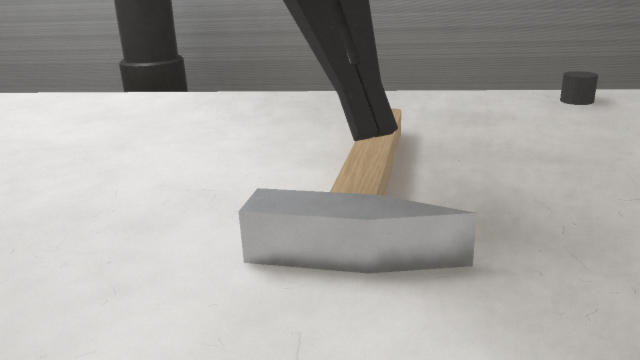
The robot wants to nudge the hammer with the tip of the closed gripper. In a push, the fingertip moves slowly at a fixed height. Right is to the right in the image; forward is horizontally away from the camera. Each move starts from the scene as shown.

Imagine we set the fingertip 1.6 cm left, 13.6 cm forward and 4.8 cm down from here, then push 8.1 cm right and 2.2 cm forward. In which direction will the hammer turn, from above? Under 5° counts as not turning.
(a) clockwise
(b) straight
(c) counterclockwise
a

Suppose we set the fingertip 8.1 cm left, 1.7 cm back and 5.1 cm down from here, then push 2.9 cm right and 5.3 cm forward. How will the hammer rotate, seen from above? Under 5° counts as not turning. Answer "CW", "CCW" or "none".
CW

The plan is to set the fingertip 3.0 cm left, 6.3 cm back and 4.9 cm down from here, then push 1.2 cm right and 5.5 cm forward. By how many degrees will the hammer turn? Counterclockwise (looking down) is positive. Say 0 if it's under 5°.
0

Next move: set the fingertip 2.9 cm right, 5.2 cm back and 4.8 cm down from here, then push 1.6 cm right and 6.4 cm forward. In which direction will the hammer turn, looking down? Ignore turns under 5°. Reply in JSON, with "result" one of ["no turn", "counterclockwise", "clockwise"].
{"result": "counterclockwise"}

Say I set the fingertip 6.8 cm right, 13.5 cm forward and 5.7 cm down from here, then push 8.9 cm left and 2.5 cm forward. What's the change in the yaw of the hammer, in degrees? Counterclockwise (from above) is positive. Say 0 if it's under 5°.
24

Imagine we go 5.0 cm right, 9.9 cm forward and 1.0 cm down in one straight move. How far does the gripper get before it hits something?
All the way

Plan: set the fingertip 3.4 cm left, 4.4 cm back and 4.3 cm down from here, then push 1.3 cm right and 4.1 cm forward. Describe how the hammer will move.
It slides along with almost no turn.

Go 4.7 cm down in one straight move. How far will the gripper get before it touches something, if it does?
About 3.1 cm

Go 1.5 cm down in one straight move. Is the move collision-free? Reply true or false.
true
